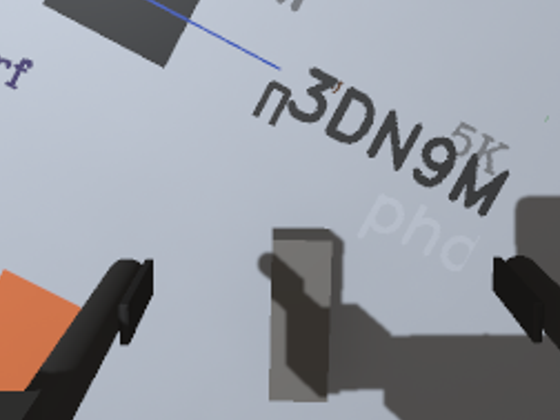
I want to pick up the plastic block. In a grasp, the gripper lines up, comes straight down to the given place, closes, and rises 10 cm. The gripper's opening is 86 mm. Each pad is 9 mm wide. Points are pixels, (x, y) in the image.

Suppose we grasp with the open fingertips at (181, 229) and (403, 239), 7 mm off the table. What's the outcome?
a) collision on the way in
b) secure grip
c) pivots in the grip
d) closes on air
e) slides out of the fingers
b
